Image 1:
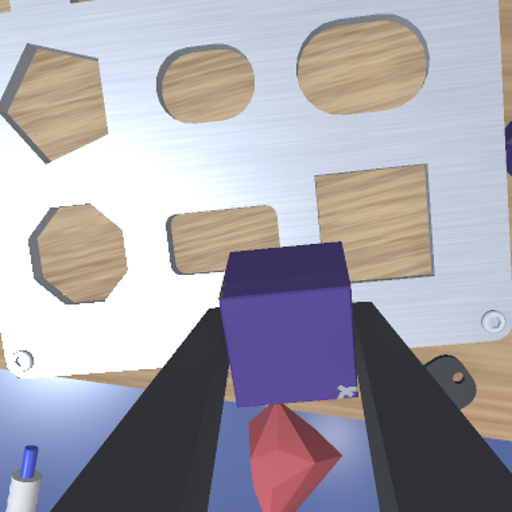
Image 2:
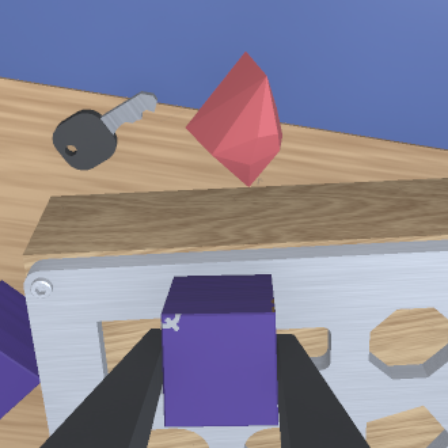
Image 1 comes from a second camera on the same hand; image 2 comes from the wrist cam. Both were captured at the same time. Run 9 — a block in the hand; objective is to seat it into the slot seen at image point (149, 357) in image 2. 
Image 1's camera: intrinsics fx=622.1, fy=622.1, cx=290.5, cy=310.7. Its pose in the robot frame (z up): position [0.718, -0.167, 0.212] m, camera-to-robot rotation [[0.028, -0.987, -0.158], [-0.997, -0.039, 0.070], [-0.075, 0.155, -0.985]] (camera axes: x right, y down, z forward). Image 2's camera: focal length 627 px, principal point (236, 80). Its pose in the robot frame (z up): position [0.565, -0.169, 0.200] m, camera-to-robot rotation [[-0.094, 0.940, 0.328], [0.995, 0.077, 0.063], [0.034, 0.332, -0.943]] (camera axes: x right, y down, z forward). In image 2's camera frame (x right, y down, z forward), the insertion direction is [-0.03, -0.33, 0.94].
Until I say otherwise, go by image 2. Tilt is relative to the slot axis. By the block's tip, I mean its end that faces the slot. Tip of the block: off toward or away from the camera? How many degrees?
Away, 17°

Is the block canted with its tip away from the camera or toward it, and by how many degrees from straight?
Tip away from the camera, 17°

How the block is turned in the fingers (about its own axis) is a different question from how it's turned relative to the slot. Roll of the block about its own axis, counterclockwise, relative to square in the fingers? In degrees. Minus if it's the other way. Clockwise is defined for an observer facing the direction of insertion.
3

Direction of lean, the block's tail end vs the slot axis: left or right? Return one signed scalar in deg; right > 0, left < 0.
-4

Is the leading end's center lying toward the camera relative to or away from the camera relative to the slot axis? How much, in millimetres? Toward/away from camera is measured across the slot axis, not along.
Toward, 18.9 mm

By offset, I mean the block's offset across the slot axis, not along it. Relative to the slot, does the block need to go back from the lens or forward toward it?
Back from the lens, 18.9 mm.

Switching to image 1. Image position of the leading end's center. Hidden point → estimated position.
(291, 296)

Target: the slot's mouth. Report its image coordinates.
(374, 225)

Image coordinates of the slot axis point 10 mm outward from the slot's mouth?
(377, 226)

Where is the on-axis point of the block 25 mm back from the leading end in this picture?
(291, 341)

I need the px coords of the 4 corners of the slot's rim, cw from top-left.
(314, 175), (427, 163), (434, 276), (324, 286)

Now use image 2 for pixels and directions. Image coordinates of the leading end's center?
(224, 322)

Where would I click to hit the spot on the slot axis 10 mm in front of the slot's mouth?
(146, 383)

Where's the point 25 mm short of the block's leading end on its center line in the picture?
(220, 363)

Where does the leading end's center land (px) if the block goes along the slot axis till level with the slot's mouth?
(223, 311)

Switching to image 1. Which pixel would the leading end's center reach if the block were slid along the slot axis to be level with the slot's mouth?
(292, 294)

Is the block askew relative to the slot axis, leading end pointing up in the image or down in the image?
Up
